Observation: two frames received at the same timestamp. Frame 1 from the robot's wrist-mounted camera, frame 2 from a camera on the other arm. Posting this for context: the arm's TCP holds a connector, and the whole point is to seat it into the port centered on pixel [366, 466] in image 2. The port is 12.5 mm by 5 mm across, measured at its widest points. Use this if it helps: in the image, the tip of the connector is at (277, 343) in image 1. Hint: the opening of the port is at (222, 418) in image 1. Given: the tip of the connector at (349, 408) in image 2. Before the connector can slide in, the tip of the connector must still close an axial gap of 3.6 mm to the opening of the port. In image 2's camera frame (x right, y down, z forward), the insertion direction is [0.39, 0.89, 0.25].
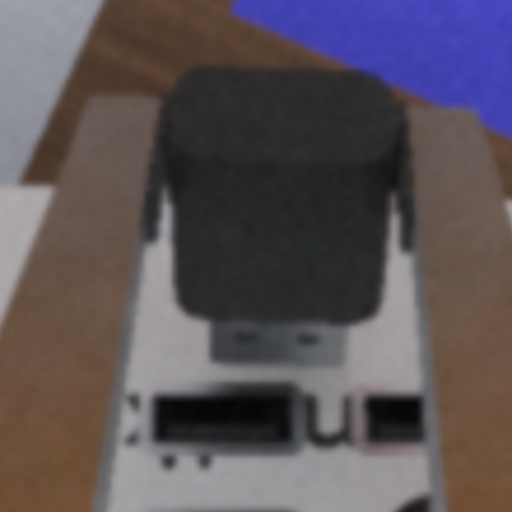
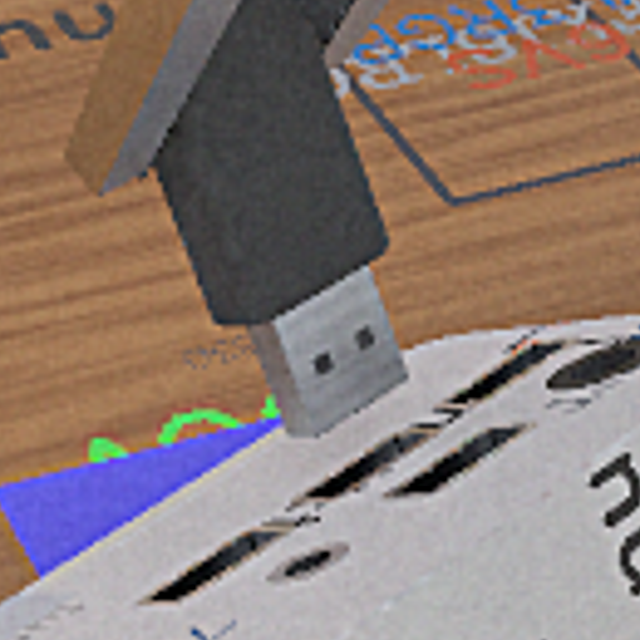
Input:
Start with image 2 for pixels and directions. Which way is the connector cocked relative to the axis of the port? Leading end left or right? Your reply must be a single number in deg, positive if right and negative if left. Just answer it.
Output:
-2
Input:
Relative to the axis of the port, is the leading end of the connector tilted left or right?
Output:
left
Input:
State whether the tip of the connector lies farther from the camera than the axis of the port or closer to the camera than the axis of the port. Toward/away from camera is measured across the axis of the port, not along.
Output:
farther
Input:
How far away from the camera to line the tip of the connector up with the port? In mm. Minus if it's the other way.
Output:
-7.3
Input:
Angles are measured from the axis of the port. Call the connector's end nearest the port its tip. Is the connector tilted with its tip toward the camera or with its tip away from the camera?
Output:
It's tilted 2° with its tip away from the camera.
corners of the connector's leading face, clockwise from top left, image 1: (211, 318), (345, 322), (345, 369), (208, 365)
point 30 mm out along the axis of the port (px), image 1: (220, 237)
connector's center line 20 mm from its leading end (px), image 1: (280, 233)
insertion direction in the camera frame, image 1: [-0.01, 0.64, 0.77]
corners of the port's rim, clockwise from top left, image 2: (299, 499), (395, 435), (433, 433), (336, 497)
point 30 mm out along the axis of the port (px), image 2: (238, 151)
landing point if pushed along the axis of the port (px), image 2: (363, 444)
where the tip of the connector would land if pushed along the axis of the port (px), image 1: (277, 363)
